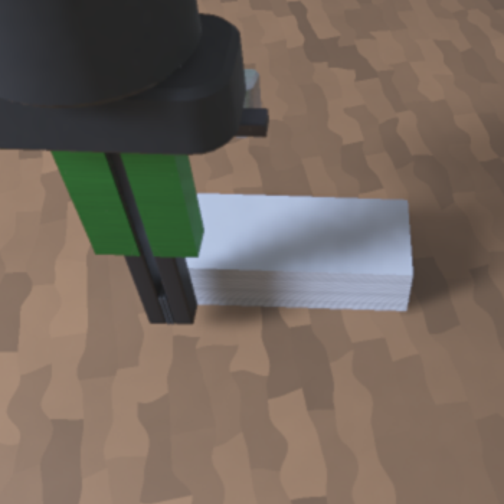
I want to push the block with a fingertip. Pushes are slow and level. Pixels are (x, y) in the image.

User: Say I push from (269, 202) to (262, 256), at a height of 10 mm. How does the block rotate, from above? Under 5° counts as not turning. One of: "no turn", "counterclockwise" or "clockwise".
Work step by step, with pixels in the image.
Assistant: In the image, it goes mostly down.
The center of mass is at (285, 250). Projected to the push's height, it's at (285, 257).
The push's line passes left of the center of mass.
Pushing down, left of the center of mass, turns it counterclockwise.
Answer: counterclockwise
